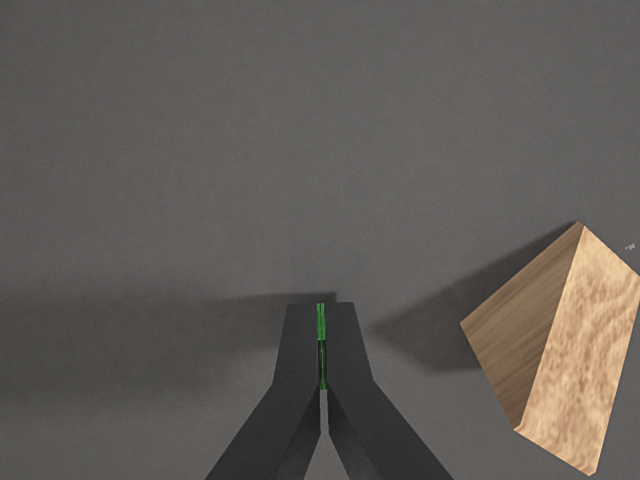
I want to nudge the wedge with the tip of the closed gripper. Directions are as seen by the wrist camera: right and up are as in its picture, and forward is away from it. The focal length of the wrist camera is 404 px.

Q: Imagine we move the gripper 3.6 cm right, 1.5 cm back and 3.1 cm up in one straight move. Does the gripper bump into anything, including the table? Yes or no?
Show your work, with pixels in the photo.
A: Path of the gripper's tip: [321, 328] to [458, 225]
Height above the table: 0.5 cm to 0.5 cm
Nothing is in the way.
Answer: No

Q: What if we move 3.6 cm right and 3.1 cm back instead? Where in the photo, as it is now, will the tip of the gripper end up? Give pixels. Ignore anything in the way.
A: [481, 358]
